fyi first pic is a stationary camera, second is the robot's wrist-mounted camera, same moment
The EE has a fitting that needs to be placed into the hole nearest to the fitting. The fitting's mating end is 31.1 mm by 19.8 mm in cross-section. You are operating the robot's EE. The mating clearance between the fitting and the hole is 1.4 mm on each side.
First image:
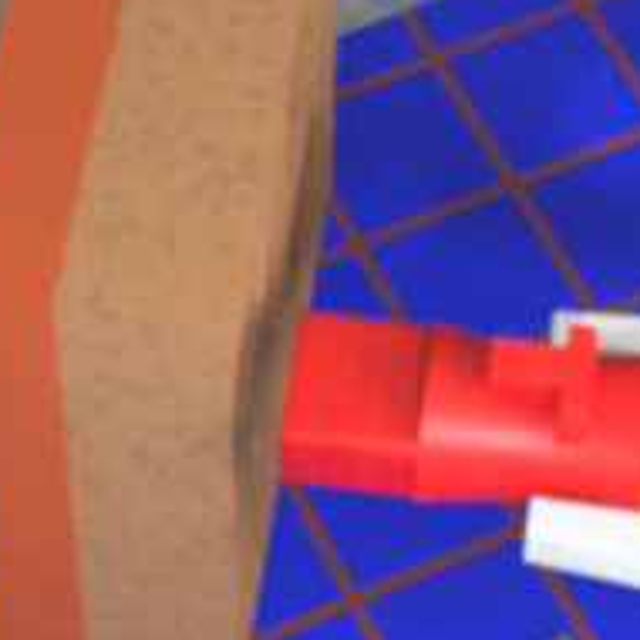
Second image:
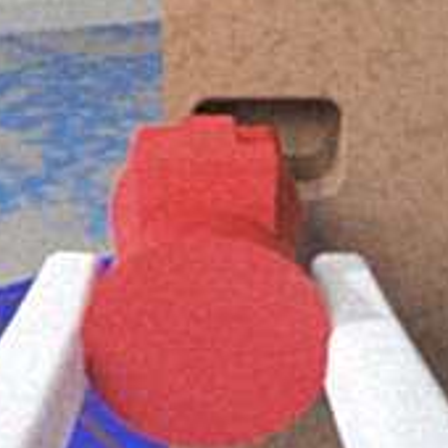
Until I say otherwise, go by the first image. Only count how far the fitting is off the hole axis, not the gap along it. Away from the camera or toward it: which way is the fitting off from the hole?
toward

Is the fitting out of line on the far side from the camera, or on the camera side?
On the camera side, 6.6 mm.

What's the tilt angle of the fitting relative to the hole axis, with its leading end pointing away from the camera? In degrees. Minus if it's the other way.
0

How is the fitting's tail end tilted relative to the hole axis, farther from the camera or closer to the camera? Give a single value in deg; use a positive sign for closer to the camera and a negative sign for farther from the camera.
0

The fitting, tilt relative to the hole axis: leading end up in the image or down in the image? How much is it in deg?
0°

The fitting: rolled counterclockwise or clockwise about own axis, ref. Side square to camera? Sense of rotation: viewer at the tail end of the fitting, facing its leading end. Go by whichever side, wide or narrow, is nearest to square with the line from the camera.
Clockwise

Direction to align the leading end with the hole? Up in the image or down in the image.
Up

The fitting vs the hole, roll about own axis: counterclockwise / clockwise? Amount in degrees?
0°
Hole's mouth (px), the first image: (250, 327)
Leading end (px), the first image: (289, 393)
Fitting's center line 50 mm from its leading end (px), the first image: (535, 426)
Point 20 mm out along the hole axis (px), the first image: (347, 340)
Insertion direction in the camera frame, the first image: [-0.99, -0.12, 0.08]
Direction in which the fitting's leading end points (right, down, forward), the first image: [-0.99, -0.12, 0.08]
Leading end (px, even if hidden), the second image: (205, 167)
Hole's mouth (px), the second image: (266, 149)
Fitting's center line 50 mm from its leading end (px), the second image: (206, 271)
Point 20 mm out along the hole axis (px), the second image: (272, 180)
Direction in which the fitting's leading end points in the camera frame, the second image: [-0.01, -0.44, 0.90]
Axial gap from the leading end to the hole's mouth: 1.02 cm
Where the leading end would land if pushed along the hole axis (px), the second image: (205, 152)
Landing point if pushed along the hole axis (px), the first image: (239, 386)

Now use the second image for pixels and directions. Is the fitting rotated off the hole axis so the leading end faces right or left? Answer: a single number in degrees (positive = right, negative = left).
0
